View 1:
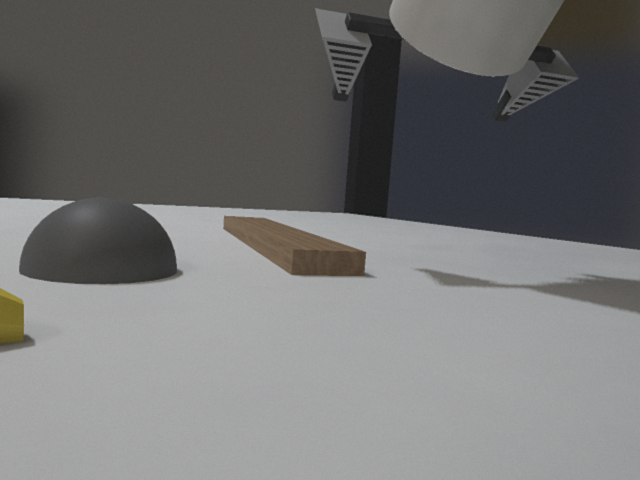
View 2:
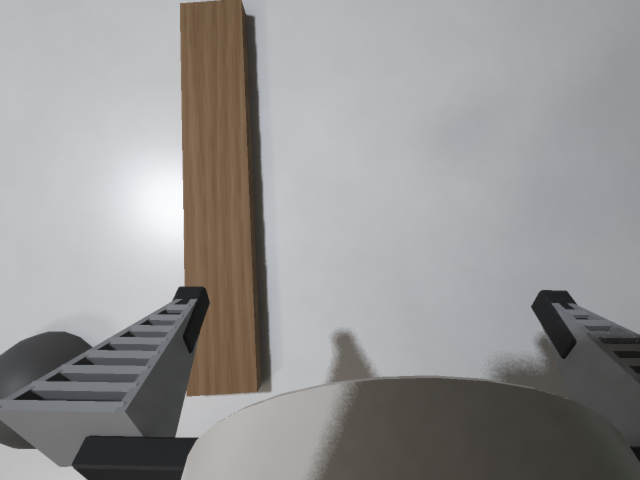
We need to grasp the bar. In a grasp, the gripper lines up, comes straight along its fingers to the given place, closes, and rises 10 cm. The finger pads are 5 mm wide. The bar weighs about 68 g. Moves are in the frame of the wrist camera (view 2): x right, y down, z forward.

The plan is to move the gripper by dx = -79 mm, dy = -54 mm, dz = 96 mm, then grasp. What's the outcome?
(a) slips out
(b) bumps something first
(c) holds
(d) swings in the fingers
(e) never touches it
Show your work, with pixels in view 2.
Open fingertips: [127, 177] and [297, 178]
Their height above the table: 10 mm
Way in: clear.
The fingers overlap it by 6 mm from their tips.
Width at the pads: 38 mm
Once gripped, the pads press on it about 5° from head-on.
Weight: about 68 g
Center of mass: [219, 186]
The pads can hold that.
Answer: c

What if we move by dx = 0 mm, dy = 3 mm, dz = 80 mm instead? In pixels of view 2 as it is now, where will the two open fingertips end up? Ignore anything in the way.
[255, 276] and [441, 278]

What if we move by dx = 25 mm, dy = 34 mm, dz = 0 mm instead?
[287, 404] and [614, 410]
